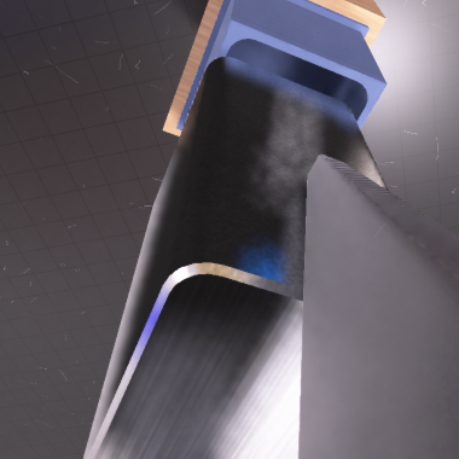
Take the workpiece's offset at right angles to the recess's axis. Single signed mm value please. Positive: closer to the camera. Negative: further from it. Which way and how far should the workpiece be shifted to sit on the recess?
1
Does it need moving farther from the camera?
No.
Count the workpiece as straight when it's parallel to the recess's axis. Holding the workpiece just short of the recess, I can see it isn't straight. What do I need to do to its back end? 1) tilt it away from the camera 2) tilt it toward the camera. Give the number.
1
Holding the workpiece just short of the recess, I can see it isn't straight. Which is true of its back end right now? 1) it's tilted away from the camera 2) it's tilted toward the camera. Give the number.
2
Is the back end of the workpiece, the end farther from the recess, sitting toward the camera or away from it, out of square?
Toward the camera
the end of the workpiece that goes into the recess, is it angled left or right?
left
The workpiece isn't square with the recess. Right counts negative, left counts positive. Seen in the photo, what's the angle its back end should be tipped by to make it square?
2°
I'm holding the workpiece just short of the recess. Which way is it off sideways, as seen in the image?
Left.
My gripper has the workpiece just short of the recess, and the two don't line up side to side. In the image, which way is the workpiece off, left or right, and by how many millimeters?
Left, 5 mm
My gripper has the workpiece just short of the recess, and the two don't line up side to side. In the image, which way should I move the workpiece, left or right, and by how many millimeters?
Right, 5 mm
